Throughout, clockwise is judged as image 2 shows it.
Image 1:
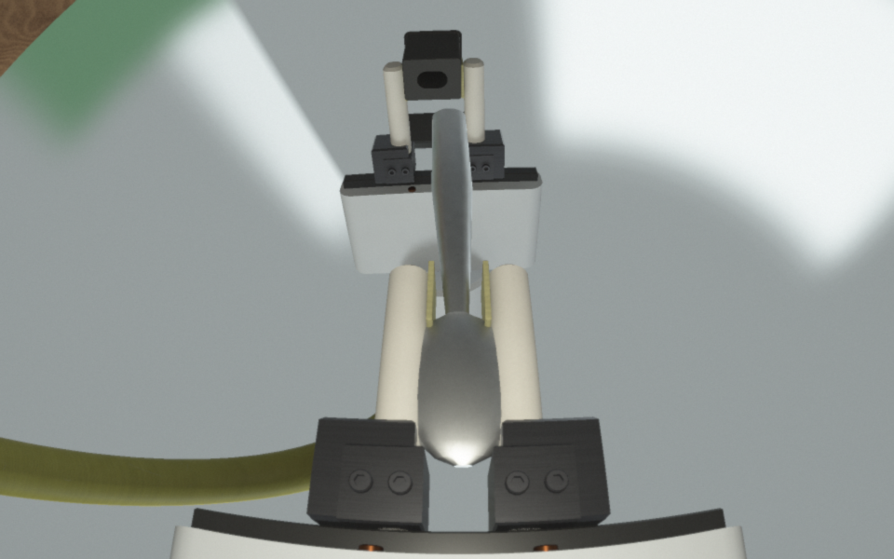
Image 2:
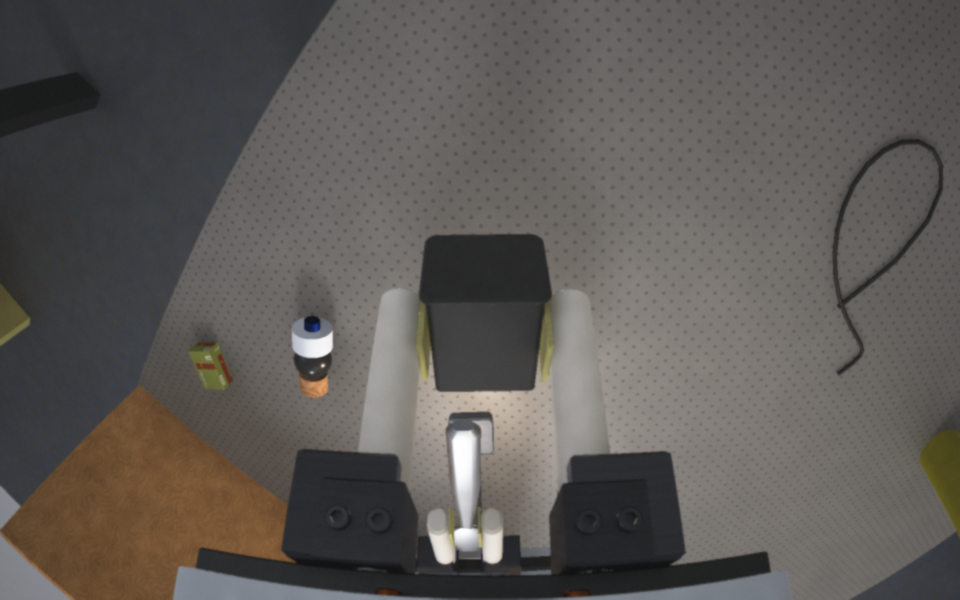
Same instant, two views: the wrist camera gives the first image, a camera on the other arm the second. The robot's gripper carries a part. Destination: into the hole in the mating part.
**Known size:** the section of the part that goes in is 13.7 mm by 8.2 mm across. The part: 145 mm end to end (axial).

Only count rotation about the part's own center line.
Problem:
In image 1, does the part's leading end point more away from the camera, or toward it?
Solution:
away
